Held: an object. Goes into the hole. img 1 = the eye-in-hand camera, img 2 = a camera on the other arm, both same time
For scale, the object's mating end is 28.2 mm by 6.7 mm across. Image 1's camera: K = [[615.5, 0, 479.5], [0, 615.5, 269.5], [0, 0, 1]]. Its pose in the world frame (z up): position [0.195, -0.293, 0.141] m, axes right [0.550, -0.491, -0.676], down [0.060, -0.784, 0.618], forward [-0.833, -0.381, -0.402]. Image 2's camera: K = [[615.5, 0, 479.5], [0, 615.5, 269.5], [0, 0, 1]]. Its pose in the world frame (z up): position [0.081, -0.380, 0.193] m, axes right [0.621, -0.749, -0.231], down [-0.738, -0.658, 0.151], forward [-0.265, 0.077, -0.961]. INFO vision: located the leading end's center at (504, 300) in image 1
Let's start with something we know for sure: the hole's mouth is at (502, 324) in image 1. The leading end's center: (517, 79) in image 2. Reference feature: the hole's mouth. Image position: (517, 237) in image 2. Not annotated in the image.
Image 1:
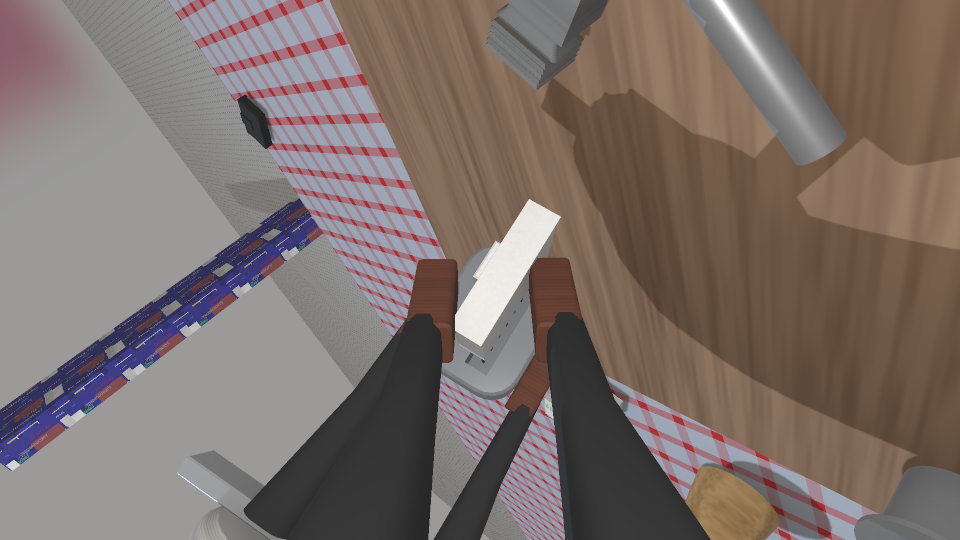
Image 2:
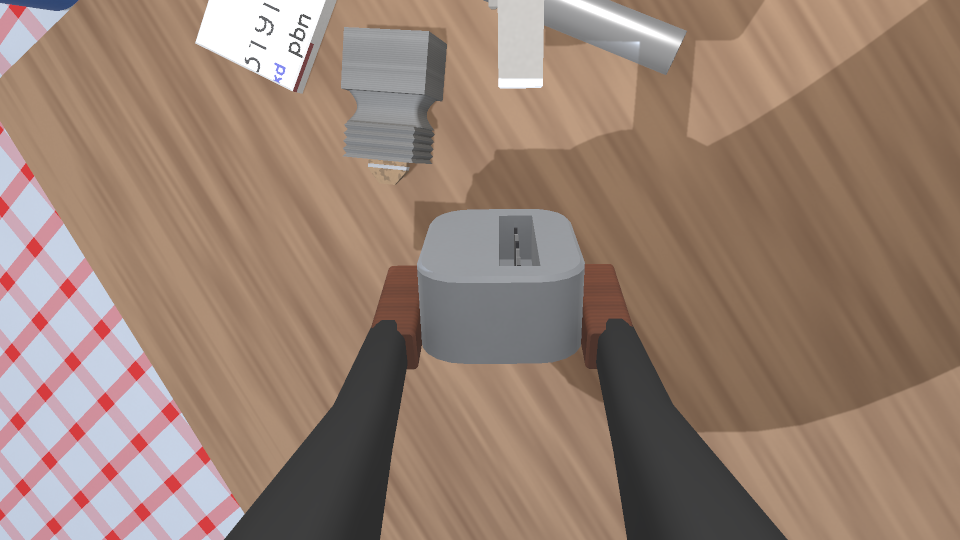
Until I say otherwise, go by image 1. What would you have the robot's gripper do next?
It's lined up and straight, so slide it straight in.
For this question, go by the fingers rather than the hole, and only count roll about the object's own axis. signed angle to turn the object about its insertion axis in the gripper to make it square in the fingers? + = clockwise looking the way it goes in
-32°
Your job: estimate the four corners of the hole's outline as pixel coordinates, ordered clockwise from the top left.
(518, 275), (540, 287), (486, 375), (464, 362)
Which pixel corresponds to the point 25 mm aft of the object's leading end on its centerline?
(505, 270)
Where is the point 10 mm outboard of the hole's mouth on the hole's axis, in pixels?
(503, 316)
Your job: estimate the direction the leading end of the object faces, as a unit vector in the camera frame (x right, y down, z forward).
[0.02, 0.28, 0.96]
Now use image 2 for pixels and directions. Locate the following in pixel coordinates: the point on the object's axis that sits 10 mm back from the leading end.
(517, 17)
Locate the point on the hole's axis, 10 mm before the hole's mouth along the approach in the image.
(517, 186)
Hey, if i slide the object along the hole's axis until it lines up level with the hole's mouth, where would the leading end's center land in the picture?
(517, 238)
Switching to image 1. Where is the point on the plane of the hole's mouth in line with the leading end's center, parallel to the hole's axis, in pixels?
(502, 324)
